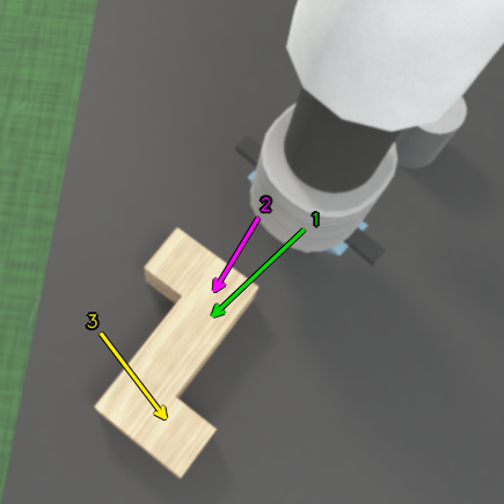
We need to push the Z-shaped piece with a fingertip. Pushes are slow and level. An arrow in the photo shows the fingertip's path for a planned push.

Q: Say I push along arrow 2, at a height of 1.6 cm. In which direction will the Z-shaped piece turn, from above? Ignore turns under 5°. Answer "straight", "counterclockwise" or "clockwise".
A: straight
